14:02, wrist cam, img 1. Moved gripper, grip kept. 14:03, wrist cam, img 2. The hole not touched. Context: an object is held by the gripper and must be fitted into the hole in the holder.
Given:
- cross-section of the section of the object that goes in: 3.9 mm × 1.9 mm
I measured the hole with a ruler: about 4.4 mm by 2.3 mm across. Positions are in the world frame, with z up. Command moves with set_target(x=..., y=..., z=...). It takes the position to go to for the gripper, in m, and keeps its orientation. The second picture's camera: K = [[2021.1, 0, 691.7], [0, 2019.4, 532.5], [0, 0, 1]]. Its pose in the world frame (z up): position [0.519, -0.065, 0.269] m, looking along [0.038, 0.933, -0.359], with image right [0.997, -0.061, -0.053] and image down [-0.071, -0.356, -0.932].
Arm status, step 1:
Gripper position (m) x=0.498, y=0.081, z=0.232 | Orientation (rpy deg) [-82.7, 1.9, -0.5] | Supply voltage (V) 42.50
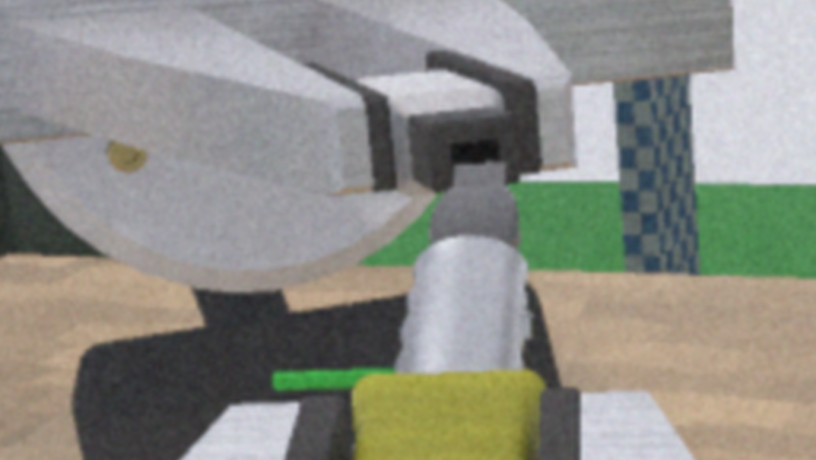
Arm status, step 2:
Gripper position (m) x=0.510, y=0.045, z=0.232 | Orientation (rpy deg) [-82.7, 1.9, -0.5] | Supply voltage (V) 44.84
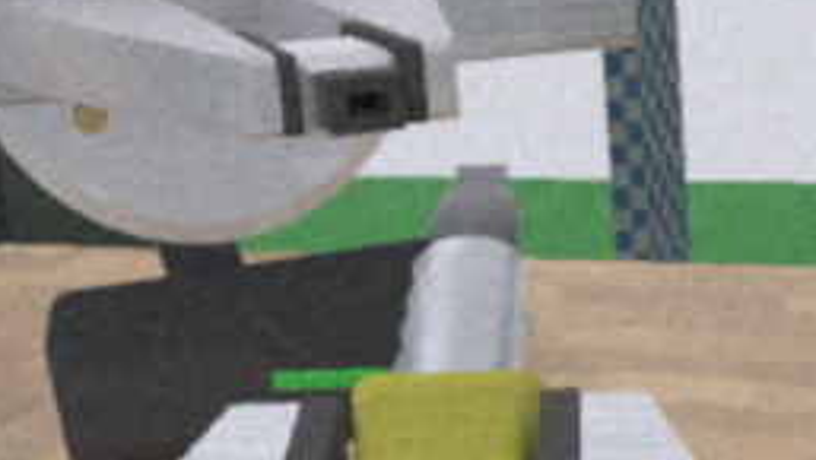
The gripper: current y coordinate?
0.045 m
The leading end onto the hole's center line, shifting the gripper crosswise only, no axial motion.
set_target(x=0.512, y=0.046, z=0.232)
